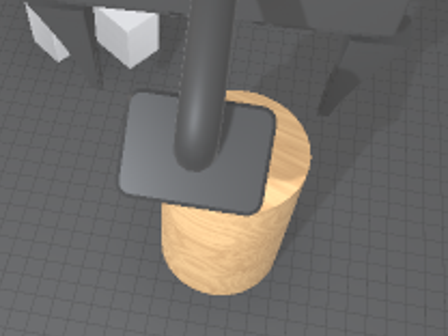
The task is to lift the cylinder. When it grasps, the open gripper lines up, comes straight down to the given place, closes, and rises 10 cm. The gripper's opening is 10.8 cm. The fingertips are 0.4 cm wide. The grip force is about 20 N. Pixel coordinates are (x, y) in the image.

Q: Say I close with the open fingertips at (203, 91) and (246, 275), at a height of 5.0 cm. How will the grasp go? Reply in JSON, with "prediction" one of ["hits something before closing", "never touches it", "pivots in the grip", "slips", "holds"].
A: {"prediction": "holds"}
